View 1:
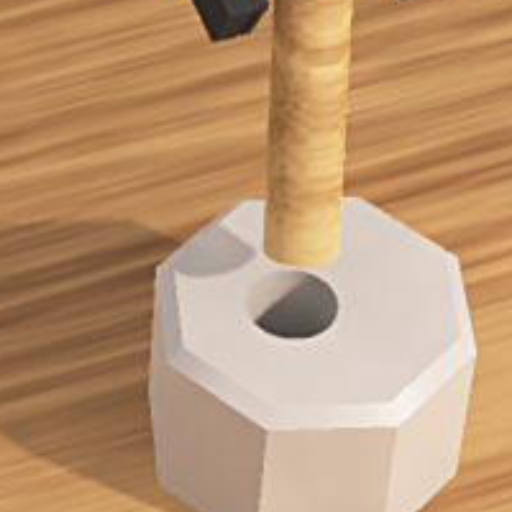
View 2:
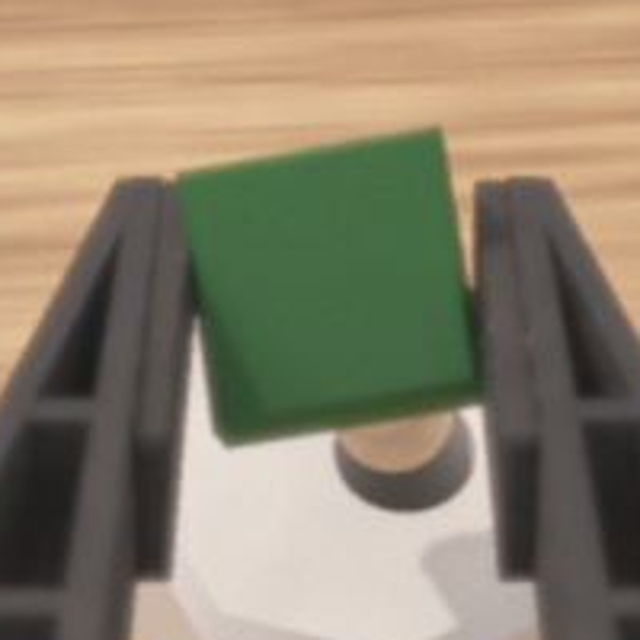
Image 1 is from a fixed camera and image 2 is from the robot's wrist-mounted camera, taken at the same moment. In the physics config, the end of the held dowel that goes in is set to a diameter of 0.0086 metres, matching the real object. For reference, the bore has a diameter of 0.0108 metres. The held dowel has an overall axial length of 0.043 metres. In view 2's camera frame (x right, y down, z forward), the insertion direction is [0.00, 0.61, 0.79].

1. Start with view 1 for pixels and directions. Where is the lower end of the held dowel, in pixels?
(300, 250)

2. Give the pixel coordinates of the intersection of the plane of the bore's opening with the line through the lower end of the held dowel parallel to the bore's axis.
(295, 294)

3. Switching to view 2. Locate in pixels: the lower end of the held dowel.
(393, 412)

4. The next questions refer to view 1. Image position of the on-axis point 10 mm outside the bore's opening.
(298, 245)

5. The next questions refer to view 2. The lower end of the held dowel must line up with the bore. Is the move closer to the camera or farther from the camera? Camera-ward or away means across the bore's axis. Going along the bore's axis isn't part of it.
Farther

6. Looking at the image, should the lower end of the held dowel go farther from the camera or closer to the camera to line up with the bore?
Farther

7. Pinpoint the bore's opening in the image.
(404, 450)

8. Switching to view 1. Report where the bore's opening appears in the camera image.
(291, 304)

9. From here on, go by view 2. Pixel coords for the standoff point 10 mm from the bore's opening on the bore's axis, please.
(407, 378)

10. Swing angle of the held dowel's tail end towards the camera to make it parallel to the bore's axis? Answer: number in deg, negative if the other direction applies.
-21.1

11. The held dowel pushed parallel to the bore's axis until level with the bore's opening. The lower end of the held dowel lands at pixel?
(391, 465)

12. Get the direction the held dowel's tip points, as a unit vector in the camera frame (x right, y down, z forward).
[0.11, 0.29, 0.95]

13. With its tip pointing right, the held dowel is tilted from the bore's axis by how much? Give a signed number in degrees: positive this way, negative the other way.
5.5

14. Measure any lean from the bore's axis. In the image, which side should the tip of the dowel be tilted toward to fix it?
Left
